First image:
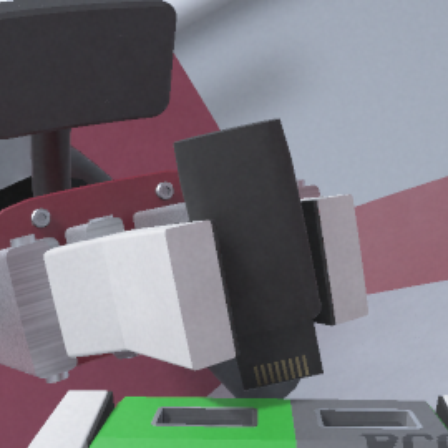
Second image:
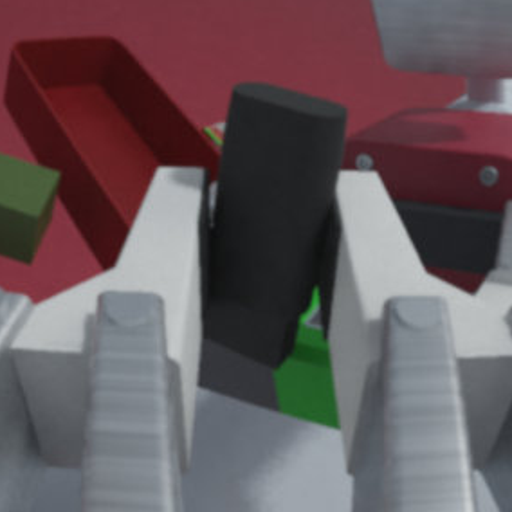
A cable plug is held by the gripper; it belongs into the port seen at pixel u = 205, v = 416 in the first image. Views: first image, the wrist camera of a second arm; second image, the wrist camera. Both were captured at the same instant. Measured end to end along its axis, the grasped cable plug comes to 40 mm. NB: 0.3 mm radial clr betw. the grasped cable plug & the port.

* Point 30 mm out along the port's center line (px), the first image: [204, 202]
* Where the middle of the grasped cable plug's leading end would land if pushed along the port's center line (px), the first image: [282, 387]
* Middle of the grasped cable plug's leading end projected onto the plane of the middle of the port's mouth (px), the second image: [250, 356]
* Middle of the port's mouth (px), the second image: [353, 320]
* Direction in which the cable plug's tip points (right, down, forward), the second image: [-0.14, 0.90, 0.42]
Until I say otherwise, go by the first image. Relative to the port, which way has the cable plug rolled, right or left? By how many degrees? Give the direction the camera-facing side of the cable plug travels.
Right, 3°
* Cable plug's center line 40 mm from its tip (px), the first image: [226, 130]
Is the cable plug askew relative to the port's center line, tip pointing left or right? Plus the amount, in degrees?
Right, 13°
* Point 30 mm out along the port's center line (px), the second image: [338, 151]
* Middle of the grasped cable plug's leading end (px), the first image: [282, 375]
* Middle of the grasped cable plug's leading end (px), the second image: [248, 345]
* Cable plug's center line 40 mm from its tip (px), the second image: [289, 98]
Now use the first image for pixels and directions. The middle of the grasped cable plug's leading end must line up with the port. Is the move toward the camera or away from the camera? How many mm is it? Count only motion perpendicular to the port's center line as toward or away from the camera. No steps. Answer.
Toward, 13.8 mm
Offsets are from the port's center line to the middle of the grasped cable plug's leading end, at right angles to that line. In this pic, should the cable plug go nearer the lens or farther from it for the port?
Nearer
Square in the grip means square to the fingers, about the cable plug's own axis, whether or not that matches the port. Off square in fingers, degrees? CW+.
+29°
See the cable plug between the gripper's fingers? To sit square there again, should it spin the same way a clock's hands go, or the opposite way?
It should spin the opposite way to a clock's hands, by 29°.
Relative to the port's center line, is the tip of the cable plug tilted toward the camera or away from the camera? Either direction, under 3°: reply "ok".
Away
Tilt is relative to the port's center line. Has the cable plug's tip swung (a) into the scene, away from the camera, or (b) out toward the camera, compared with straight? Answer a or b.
a
